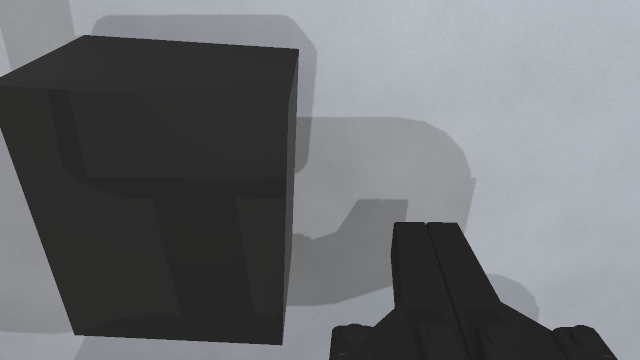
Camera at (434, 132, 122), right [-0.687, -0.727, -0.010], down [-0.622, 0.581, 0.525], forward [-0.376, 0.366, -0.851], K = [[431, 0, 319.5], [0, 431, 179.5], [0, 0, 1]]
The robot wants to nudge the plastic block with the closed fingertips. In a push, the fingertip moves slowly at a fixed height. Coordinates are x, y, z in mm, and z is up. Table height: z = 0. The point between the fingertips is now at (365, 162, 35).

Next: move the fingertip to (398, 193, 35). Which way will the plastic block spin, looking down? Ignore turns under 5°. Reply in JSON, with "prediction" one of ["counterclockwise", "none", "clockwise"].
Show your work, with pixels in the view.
The push goes from (423, 239) to (246, 226).
In the view, it goes mostly left.
The center of mass is at (185, 193). Projected to the push's height, it's at (170, 224).
The push's line passes through the center of mass.
Pushing left, through the center of mass, slides it with almost no turn.
Answer: {"prediction": "none"}

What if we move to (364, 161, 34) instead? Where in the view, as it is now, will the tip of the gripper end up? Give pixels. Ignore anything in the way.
(427, 236)

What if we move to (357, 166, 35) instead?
(429, 262)
